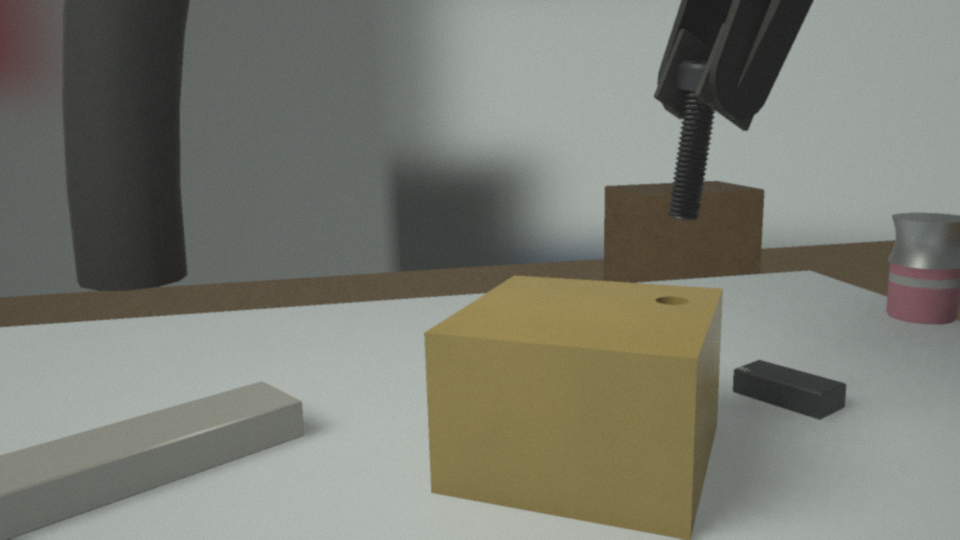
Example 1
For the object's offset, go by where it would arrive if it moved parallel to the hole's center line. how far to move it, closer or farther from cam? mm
closer, 11.3 mm
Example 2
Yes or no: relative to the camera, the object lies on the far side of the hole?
Yes
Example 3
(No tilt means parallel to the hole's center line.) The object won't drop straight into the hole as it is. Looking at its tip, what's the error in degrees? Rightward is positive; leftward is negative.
-6°
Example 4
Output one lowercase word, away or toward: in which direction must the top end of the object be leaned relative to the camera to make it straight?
away
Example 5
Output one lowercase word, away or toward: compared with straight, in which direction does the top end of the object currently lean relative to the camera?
toward
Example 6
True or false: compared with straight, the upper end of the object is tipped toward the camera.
True
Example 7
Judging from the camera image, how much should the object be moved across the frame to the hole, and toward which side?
2.6 mm toward the left
